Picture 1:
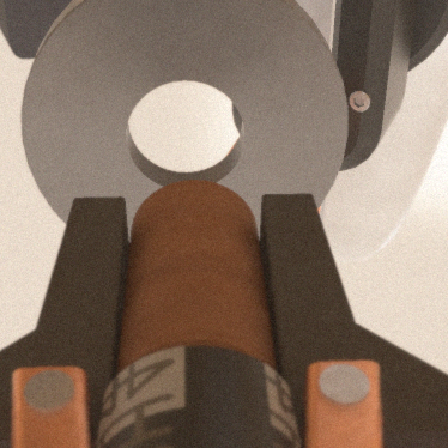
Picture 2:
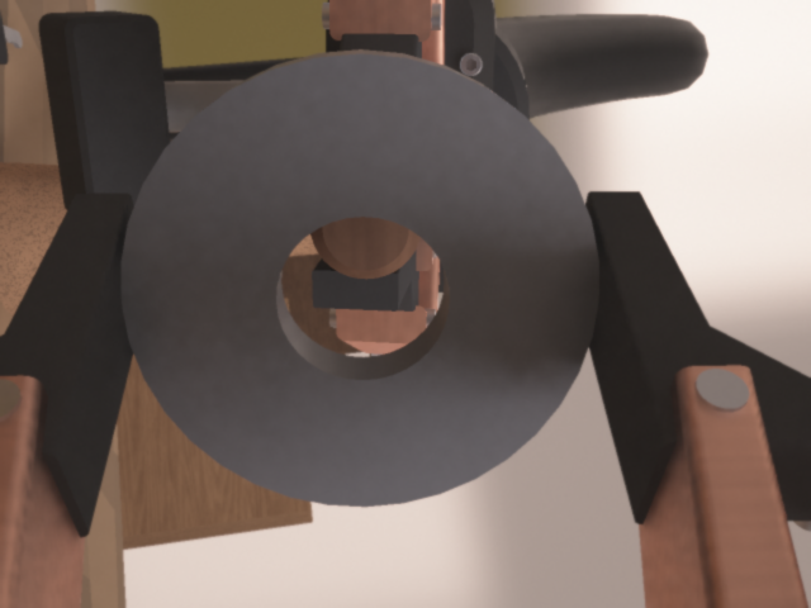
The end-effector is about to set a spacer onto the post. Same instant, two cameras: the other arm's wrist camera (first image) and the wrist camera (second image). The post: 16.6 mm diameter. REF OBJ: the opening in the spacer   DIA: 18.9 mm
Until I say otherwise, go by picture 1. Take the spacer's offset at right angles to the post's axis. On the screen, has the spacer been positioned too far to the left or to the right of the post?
It has been positioned too far to the left.
